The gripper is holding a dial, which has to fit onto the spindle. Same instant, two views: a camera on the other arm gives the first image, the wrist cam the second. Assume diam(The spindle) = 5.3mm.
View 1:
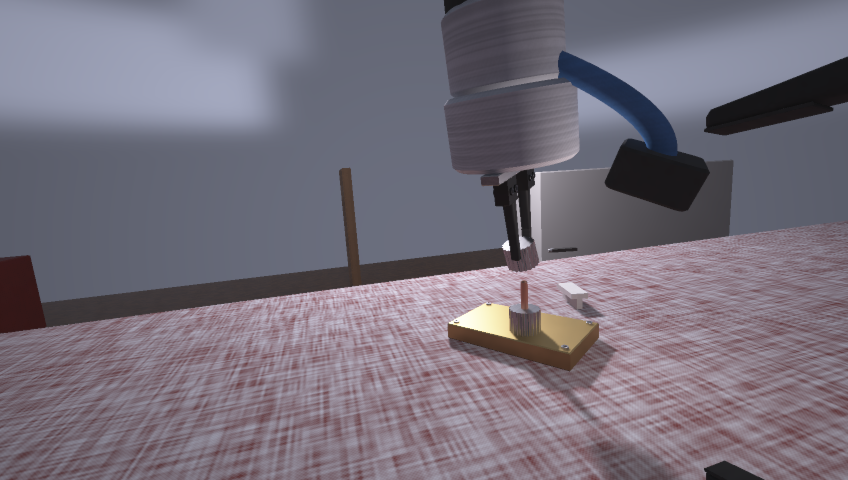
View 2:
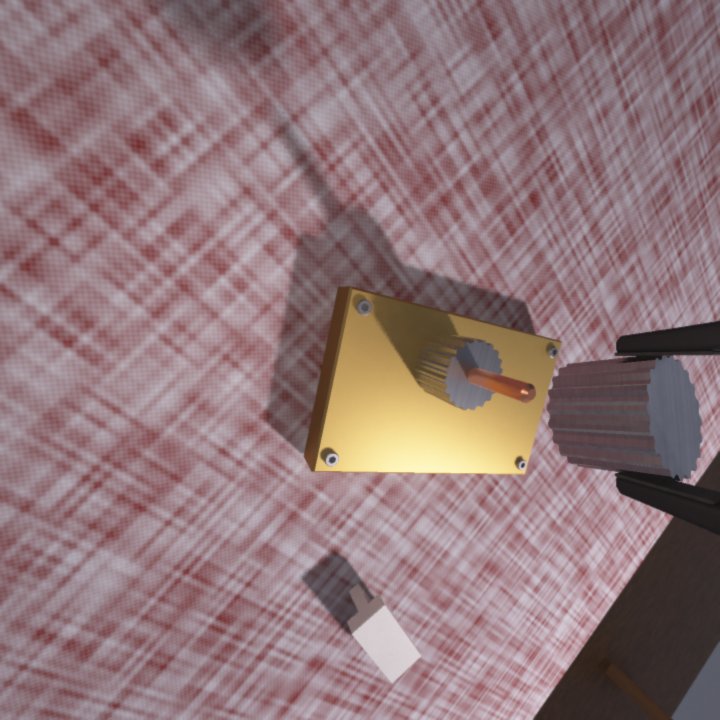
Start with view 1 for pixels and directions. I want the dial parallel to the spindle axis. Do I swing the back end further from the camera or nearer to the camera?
further
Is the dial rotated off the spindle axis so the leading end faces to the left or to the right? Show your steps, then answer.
Leading end at (523, 264)
10 mm back along its center line: (520, 252)
If it were straight, that would be at (523, 251)
The difference has a component of 2.8 px to the left
At about 1.4 px/mm, that's 2.8 / 1.4 = 2.0 mm
Its back end leans asin(2.0 / 10) = 12° that way, so its leading end points to the right
Answer: right
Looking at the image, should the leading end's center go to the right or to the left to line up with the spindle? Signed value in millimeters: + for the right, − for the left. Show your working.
Leading end at (523, 264), spindle at (523, 280)
Gap along the axis ≈ 12.4 mm
Pushed straight on, it lands at (523, 280)
Its miss has a component of 0.1 px to the left
Scale that way ≈ 1.38 px/mm
Offset = 0.1 / 1.38 = 0.1 mm
Answer: 0.1
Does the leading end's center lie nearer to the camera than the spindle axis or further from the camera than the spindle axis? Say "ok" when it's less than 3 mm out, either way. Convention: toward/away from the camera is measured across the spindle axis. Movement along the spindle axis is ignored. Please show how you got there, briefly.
View 1: leading end at (523, 264), spindle at (523, 280)
View 2: leading end at (577, 413), spindle at (531, 394)
Let g be the gap along the axis, d the offset away from view 1's camera, and s the offset to the right in view 1
s ≈ -0.1 mm
In view 1 it looks 12.2 mm out along the axis: 0.96 g + 0.27 d = 12.2
In view 2 it looks 0.9 mm across the axis (down is positive): 0.84 d + 0.54 s = 0.9
Solving: g = 12.4 mm, d = 1.1 mm
Answer: ok
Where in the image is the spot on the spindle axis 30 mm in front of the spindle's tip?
(522, 241)
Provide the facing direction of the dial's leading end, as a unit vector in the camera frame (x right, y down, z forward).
[0.32, 0.89, 0.34]
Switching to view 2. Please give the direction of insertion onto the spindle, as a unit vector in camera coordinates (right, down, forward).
[-0.38, -0.19, 0.91]
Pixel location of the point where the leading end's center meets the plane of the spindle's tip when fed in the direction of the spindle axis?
(532, 398)
